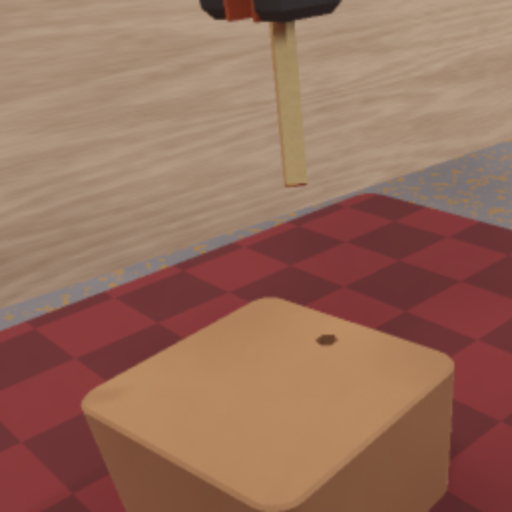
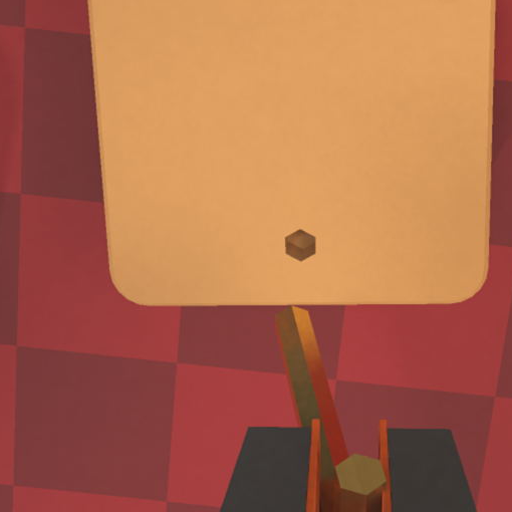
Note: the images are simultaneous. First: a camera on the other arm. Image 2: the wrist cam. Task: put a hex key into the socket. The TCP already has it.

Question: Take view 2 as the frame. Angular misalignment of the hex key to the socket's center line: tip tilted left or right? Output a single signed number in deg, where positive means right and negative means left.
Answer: -15
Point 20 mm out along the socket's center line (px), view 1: [317, 249]
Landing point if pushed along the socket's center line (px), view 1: [314, 345]
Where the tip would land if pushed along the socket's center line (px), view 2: [304, 224]
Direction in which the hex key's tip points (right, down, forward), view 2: [-0.20, -0.50, 0.84]
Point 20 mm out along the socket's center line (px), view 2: [292, 300]
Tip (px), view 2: [291, 318]
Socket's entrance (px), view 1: [326, 339]
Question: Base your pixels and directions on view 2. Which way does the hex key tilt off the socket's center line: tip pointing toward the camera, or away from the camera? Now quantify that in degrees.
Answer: Toward, 14°
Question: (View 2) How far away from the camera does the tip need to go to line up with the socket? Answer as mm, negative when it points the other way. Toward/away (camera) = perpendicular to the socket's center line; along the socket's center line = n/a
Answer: +3.4
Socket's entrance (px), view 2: [300, 245]
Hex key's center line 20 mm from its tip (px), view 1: [284, 55]
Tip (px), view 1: [296, 186]
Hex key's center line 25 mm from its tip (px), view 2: [334, 488]
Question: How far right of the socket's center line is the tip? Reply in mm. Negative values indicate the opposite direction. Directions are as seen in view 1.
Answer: -2.8
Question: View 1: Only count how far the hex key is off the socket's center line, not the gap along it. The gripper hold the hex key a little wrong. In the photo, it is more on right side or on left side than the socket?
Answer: Left side
